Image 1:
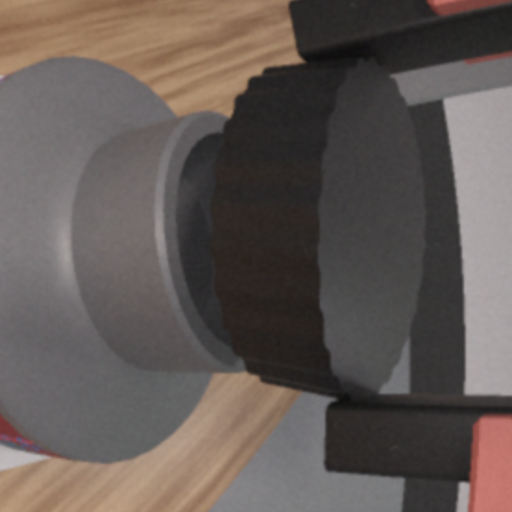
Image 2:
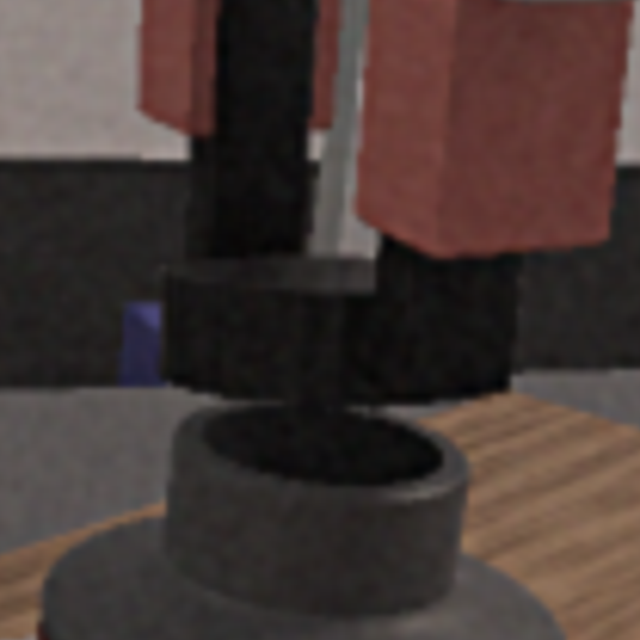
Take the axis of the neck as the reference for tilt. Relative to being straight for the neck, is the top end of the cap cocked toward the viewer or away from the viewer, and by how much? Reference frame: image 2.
Away from the viewer, 8°
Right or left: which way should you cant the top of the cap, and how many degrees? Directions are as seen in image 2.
Right, 5 degrees
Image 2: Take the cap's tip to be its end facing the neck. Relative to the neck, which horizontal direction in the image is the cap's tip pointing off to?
Right
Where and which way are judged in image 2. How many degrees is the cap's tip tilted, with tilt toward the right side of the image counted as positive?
5°
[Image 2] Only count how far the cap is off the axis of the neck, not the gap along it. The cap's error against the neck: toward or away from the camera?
Toward
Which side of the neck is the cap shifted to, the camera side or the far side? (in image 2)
The camera side, 1.2 mm.
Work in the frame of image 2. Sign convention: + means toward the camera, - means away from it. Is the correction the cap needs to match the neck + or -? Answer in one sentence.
The correction is -.
